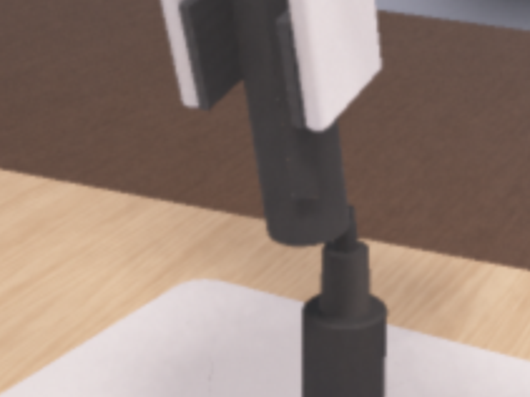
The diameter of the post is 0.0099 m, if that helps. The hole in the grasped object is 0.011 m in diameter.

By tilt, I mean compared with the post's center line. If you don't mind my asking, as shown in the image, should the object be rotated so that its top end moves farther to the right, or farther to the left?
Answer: Its top end should move 7° farther to the right.

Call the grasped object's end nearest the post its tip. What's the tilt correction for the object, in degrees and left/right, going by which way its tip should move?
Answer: 7° left

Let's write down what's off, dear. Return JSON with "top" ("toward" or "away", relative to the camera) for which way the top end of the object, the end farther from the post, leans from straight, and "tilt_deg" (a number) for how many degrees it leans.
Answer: {"top": "toward", "tilt_deg": 4}

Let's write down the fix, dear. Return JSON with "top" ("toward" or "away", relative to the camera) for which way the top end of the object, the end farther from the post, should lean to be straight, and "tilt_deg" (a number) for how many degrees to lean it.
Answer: {"top": "away", "tilt_deg": 4}

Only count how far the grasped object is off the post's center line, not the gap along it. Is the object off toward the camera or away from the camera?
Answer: toward the camera

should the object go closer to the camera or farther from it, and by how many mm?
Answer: farther from the camera, 12.6 mm

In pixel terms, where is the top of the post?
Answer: [346, 207]

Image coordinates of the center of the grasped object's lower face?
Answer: [308, 227]

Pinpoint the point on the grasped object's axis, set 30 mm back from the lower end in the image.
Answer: [286, 67]

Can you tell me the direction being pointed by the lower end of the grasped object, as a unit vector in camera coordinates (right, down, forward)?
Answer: [0.05, 0.88, 0.46]

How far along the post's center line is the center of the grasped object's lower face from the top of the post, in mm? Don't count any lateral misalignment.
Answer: 1.1 mm

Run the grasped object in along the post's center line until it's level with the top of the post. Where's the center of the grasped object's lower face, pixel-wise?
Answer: [308, 233]
